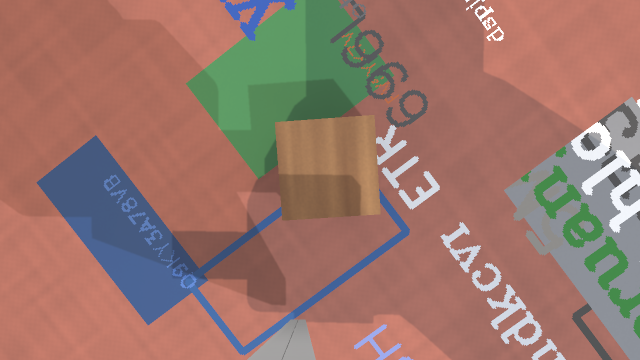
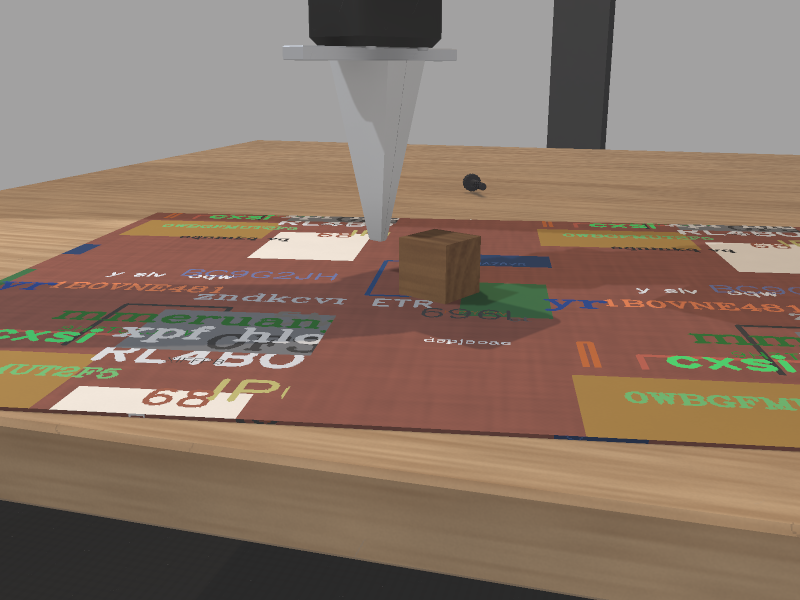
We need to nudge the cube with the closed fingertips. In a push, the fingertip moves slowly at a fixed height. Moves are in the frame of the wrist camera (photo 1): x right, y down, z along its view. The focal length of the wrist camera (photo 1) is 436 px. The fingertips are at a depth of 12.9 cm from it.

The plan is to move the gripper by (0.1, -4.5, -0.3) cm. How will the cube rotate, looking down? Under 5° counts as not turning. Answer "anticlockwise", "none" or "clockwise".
clockwise

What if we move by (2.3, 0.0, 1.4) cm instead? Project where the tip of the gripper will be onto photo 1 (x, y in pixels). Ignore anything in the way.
(371, 317)

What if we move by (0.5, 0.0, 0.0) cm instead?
(317, 334)

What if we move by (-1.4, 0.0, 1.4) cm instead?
(257, 317)

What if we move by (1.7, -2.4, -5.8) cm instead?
(386, 309)
